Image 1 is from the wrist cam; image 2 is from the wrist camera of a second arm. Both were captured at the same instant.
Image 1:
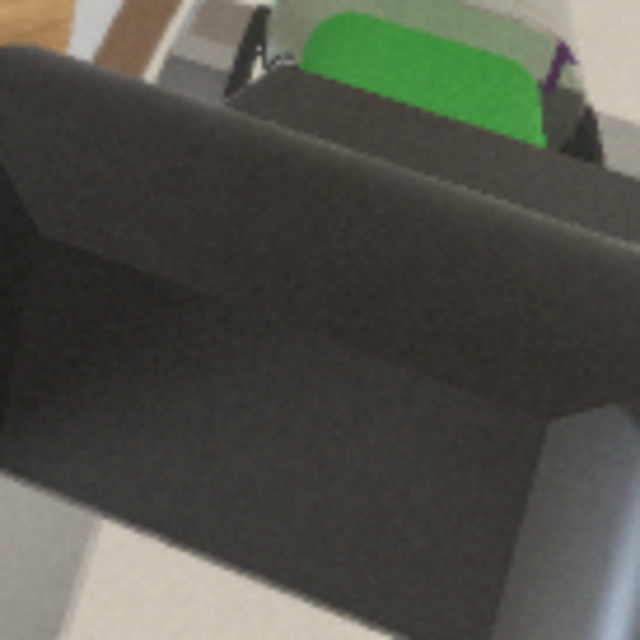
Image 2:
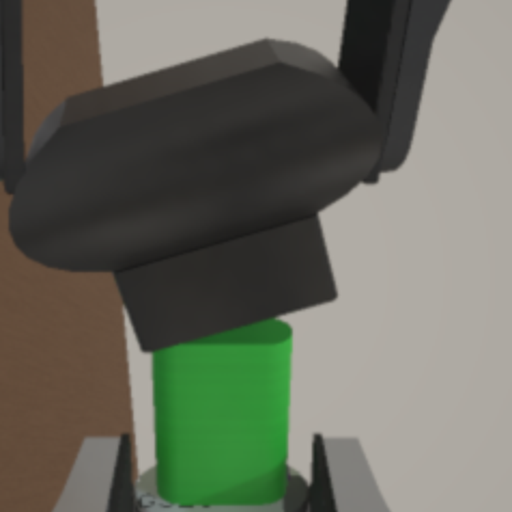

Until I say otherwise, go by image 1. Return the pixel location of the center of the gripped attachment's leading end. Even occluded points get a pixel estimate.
(439, 226)
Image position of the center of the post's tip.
(408, 214)
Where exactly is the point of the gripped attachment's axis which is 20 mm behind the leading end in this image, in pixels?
(341, 343)
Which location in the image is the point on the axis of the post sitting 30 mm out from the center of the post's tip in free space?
(385, 443)
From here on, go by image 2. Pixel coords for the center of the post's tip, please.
(221, 330)
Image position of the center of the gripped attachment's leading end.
(235, 301)
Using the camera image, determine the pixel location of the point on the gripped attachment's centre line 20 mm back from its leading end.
(196, 174)
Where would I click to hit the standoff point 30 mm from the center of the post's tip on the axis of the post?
(221, 126)
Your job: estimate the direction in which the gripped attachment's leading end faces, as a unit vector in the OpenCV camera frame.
[0.26, 0.86, 0.44]
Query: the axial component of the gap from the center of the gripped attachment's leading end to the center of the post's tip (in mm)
3.8
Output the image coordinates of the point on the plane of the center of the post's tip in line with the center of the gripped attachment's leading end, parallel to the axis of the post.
(234, 325)
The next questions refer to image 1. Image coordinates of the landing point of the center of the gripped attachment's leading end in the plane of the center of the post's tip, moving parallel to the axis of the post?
(441, 203)
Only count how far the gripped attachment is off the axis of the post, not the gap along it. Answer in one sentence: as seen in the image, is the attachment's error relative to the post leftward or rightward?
Its error is rightward.
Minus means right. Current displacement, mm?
-2.2 mm
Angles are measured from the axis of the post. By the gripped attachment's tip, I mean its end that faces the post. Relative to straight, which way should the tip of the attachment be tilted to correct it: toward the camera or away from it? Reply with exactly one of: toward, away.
toward
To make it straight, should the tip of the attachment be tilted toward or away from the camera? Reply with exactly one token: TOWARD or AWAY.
TOWARD
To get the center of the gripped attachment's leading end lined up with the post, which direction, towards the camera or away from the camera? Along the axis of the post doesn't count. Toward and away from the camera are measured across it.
away
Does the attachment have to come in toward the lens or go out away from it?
out
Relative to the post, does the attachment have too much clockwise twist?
No.
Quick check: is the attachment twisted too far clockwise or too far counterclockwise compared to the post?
counterclockwise
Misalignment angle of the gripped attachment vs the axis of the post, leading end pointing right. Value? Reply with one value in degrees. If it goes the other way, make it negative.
15
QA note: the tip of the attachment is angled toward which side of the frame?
Right
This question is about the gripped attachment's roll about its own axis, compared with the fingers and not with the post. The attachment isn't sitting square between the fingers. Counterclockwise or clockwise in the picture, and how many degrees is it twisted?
Clockwise, 13°
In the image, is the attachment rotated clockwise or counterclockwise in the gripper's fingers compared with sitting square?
clockwise
